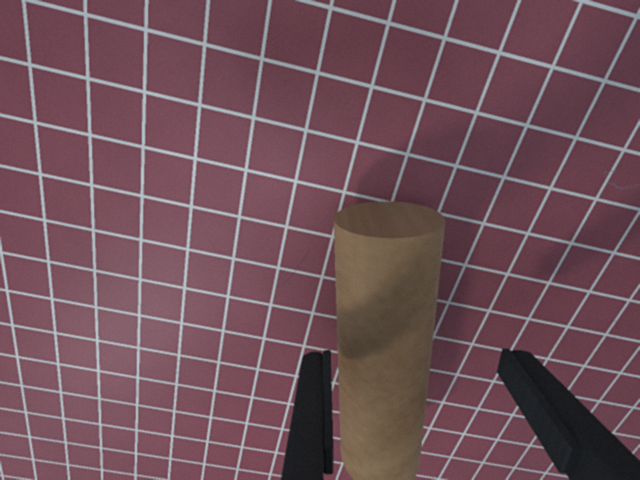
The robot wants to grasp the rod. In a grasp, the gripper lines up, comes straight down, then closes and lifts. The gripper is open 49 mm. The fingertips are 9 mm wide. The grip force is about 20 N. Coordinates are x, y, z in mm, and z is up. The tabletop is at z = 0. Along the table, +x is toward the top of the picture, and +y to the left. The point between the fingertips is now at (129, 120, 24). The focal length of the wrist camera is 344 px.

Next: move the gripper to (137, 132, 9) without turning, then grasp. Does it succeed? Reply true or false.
true
